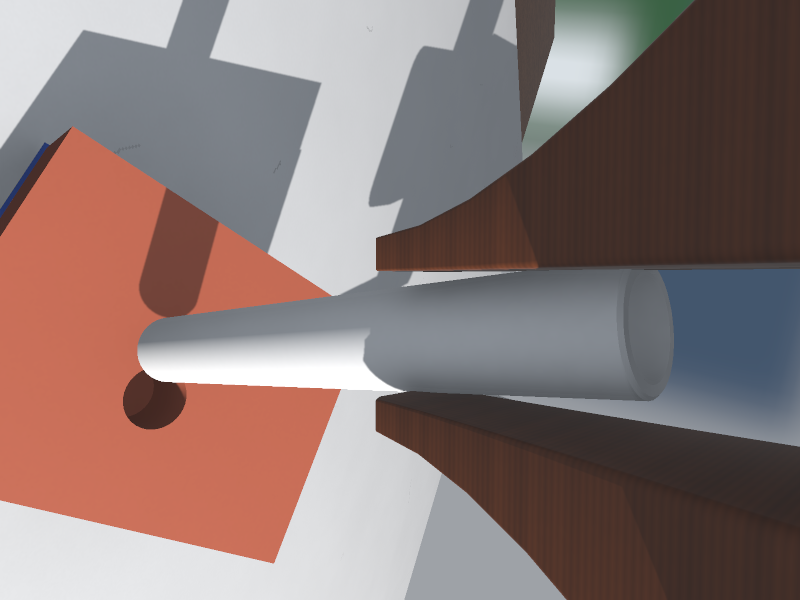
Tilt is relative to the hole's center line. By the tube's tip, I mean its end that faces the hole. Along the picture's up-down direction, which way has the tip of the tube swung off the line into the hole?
Downward
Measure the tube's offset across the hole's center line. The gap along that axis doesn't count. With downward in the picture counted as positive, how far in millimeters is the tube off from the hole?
-8.6 mm
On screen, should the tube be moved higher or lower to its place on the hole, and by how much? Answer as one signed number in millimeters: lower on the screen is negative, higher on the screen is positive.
-8.6 mm
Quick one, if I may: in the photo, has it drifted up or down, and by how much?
Up, 8.6 mm
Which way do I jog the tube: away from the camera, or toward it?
away
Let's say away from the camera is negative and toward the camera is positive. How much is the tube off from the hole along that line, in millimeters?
+2.7 mm
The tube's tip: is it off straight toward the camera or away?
Toward, by 2°.
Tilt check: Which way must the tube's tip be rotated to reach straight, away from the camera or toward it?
The tip must be rotated 2° away from the camera.
